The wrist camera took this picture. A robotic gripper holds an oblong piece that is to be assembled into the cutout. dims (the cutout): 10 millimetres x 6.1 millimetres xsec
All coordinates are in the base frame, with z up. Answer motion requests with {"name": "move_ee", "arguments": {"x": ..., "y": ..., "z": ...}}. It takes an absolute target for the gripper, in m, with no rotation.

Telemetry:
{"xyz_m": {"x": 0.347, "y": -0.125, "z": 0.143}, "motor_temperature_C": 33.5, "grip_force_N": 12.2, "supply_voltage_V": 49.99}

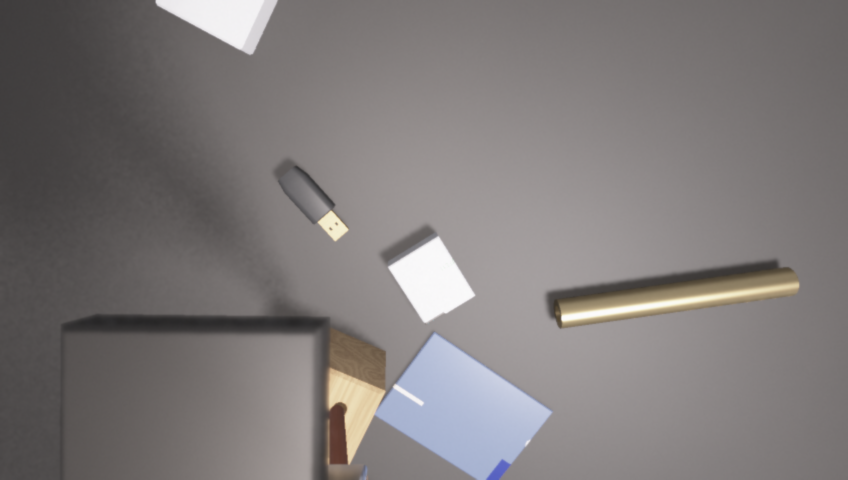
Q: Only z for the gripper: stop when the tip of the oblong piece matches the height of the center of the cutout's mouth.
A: {"name": "move_ee", "arguments": {"x": 0.347, "y": -0.125, "z": 0.110}}
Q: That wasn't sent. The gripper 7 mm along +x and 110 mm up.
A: {"name": "move_ee", "arguments": {"x": 0.354, "y": -0.125, "z": 0.253}}
